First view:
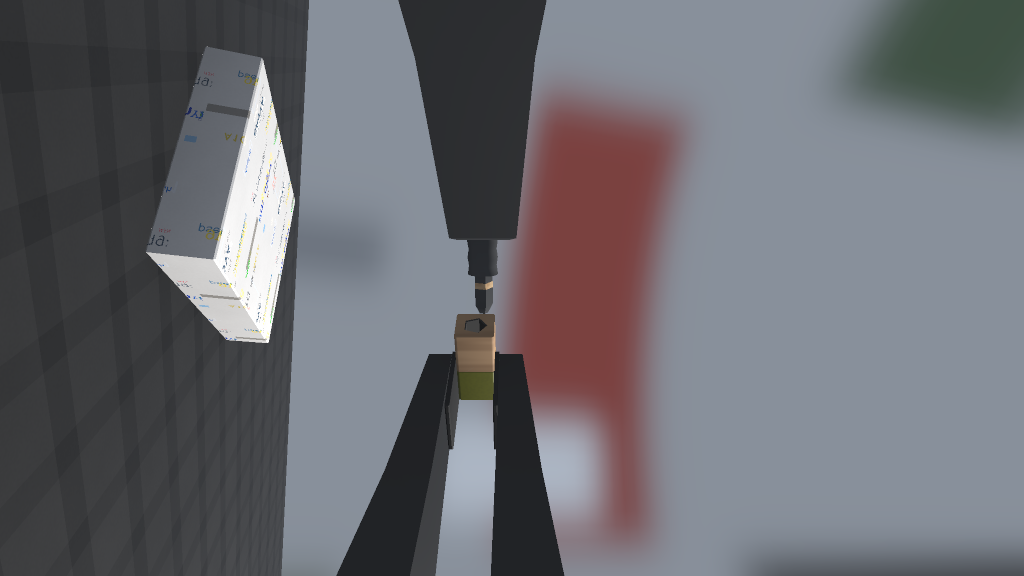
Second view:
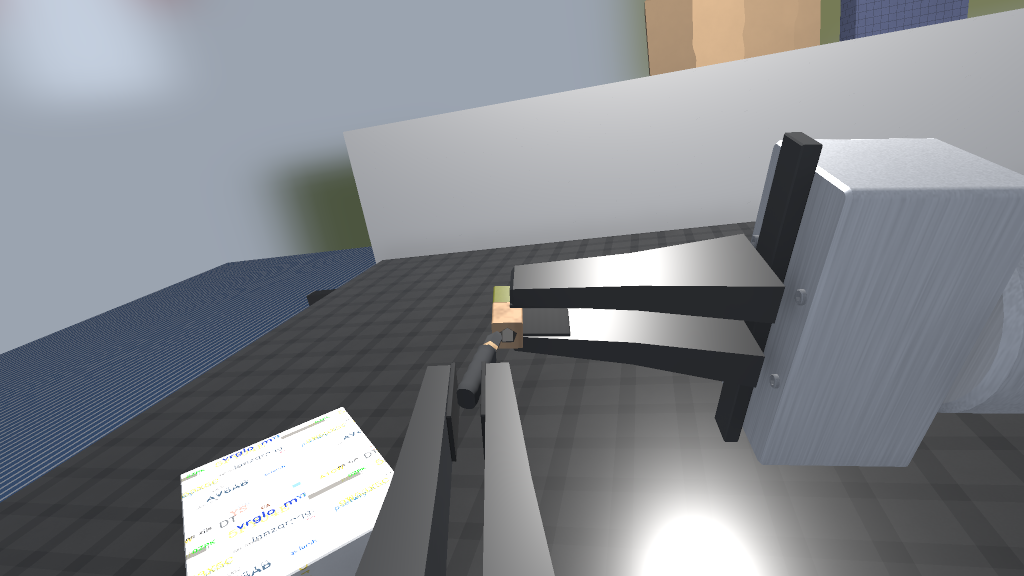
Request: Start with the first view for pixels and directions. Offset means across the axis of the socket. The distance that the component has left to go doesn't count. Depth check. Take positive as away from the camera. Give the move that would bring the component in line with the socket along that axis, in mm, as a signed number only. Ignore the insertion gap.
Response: -3.1

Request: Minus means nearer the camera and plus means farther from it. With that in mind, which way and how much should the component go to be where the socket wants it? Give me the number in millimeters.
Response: -3.1 mm

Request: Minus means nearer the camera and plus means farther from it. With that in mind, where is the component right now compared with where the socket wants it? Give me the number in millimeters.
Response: +3.1 mm

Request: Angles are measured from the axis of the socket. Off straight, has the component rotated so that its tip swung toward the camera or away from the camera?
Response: Toward the camera

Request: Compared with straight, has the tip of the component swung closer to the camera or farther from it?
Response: closer

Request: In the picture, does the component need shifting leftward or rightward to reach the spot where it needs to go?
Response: It needs shifting leftward.

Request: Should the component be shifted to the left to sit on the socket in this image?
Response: Yes
